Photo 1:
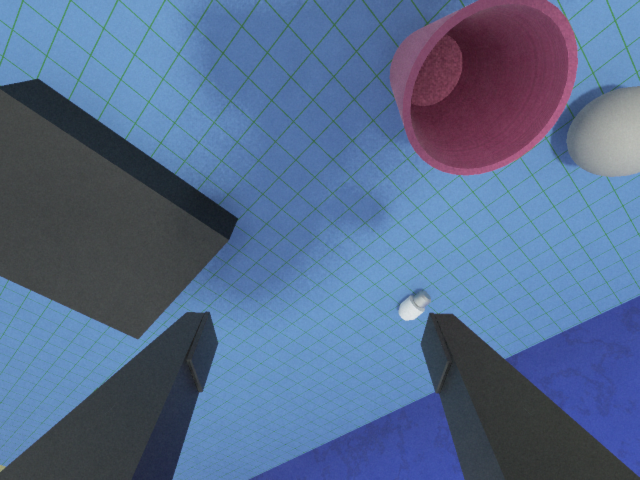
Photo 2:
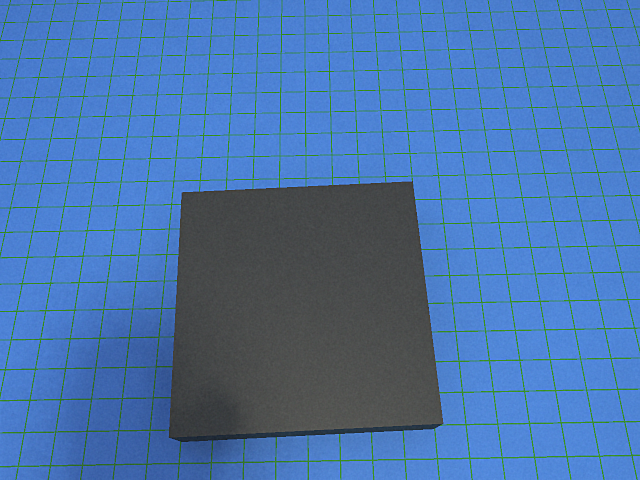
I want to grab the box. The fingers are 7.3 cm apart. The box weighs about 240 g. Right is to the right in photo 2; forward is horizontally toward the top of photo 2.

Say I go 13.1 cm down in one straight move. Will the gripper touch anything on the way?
No
